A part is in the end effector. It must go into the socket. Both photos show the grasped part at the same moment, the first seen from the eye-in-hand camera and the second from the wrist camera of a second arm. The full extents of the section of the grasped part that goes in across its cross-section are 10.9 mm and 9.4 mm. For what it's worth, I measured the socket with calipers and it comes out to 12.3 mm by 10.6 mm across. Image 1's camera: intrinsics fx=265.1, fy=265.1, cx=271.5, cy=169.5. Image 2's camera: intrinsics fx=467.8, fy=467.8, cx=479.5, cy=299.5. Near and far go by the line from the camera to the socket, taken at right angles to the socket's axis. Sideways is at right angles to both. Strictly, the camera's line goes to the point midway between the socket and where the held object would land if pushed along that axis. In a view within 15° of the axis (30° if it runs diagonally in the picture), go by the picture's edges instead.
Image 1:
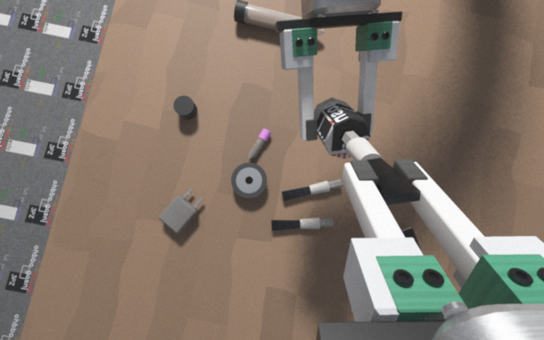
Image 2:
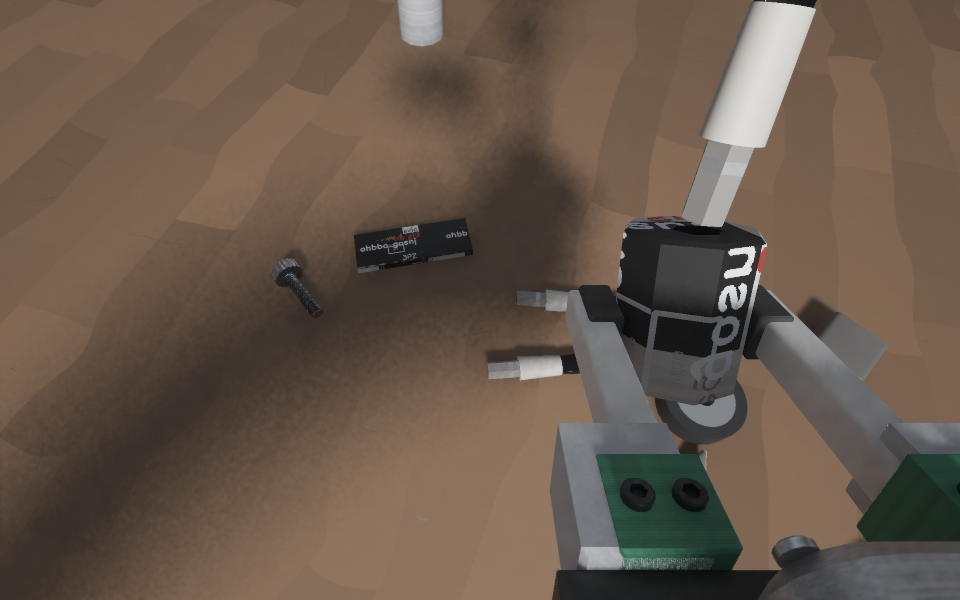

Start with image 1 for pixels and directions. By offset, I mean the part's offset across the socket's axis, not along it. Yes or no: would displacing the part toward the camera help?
No

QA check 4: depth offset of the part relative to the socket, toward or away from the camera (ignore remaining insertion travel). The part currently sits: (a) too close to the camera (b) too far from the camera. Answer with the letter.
a

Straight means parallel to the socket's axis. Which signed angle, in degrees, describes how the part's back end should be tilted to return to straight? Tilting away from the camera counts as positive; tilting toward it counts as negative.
+12°
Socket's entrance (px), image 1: (348,136)
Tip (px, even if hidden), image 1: (349,137)
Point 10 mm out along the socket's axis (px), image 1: (353,143)
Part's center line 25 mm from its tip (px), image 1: (360,149)
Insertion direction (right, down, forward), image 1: [-0.13, -0.55, 0.83]
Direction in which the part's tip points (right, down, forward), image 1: [0.00, -0.41, 0.91]
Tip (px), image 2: (701,219)
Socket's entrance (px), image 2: (697,229)
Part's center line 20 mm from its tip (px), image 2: (733,135)
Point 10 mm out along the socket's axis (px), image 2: (704,189)
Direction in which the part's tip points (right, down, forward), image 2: [-0.12, 0.85, 0.51]
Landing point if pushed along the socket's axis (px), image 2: (699,230)
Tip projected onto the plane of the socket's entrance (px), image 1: (347,135)

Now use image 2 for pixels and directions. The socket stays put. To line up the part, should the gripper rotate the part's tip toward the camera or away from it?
Rotate the tip 6° toward the camera.
